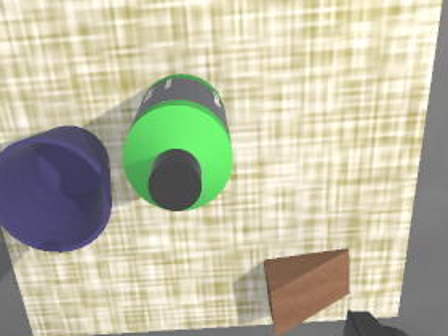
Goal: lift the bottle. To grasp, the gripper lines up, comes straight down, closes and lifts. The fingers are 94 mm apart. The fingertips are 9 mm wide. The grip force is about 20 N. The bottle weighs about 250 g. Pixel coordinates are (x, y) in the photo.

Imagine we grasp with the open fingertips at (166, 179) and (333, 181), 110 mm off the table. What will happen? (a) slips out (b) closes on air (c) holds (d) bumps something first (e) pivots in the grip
d
